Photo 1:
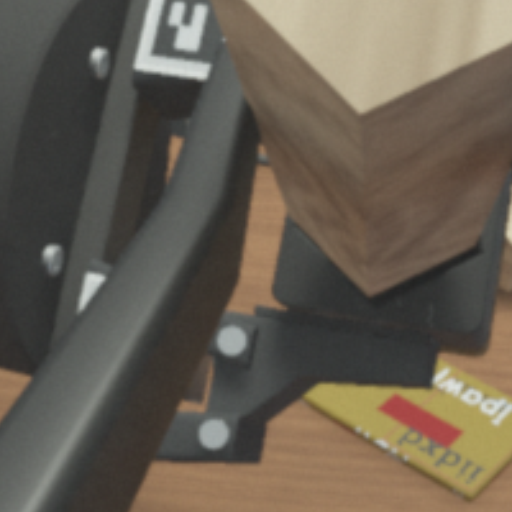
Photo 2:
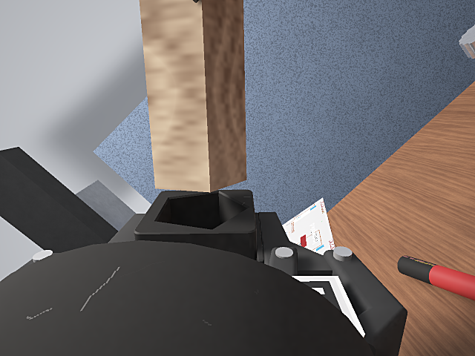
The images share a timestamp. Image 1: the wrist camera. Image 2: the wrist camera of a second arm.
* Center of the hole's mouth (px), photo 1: x=392, y=210
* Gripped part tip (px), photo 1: x=386, y=200
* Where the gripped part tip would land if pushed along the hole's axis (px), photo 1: x=392, y=212
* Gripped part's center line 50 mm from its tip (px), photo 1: x=389, y=111
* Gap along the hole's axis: 9 mm
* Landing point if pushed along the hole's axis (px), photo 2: x=201, y=207
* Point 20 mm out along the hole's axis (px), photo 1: x=378, y=182
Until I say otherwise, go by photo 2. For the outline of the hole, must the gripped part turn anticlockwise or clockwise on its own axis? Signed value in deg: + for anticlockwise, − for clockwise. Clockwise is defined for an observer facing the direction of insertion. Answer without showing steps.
0
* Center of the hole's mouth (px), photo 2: x=201, y=207
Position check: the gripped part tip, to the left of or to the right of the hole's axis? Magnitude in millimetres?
0 mm
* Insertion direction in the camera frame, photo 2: [0.02, 0.95, 0.32]
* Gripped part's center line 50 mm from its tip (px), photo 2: x=191, y=5
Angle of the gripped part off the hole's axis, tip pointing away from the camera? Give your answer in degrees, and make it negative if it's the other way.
-6
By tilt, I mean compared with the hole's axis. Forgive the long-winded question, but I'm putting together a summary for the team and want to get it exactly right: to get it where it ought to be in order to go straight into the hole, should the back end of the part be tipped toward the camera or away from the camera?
Toward
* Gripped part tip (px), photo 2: x=200, y=181
